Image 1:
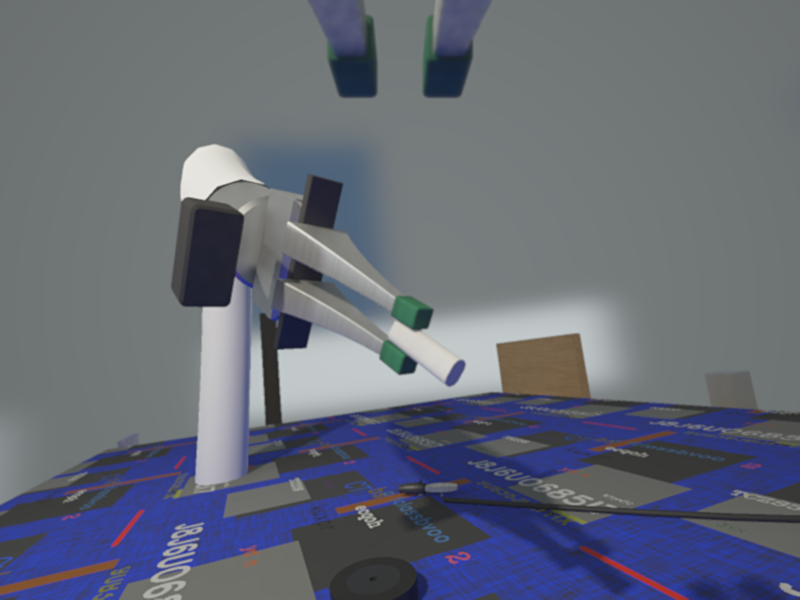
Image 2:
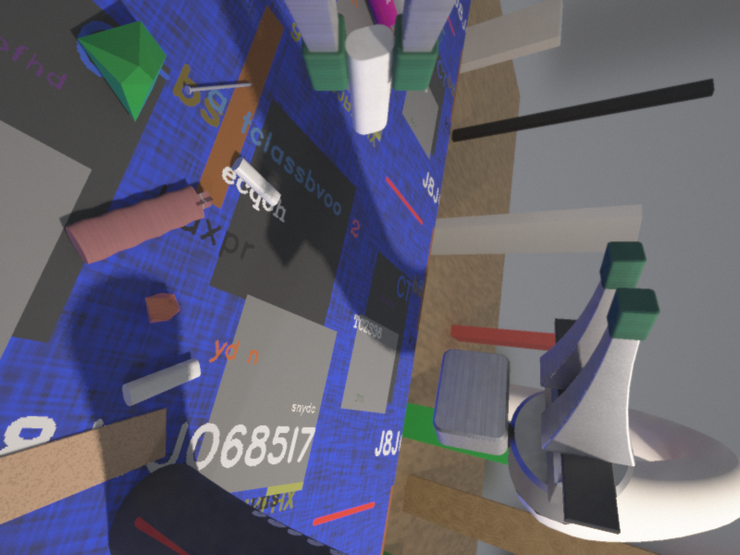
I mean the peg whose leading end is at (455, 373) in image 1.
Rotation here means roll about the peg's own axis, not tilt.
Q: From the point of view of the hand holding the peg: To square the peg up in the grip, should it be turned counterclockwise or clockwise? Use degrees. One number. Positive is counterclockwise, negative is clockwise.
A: -16

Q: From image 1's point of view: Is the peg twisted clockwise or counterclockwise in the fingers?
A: clockwise

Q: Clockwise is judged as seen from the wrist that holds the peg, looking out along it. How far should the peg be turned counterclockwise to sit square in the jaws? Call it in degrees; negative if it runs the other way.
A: -16
